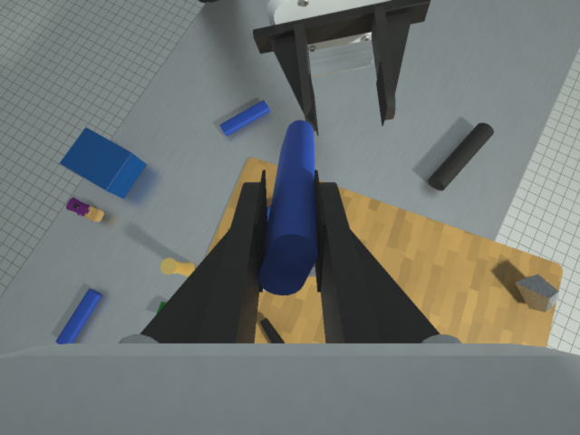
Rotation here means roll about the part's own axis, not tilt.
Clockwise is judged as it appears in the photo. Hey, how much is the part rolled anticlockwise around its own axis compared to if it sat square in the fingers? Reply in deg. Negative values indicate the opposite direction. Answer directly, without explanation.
-17.8
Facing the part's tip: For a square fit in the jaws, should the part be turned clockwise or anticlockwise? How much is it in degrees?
clockwise, 17.8 degrees
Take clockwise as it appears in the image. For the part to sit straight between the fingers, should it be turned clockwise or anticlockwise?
anticlockwise
